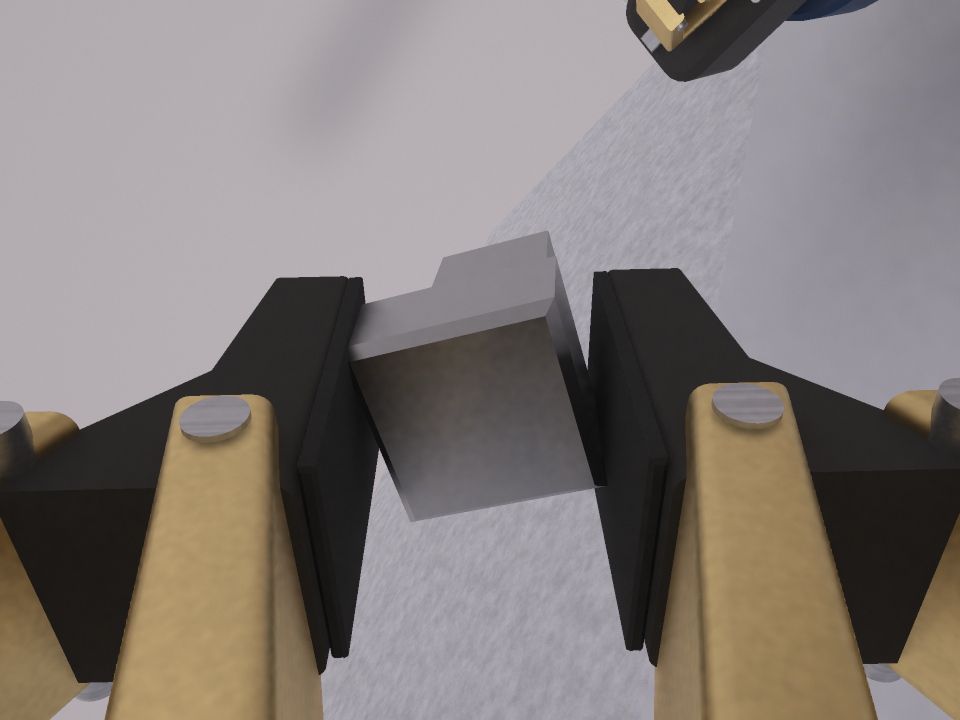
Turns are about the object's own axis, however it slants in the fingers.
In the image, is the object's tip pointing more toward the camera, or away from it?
away
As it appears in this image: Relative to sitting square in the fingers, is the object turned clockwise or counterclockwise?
counterclockwise
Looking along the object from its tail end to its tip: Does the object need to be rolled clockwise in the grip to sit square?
yes
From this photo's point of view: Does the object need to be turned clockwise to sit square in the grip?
yes
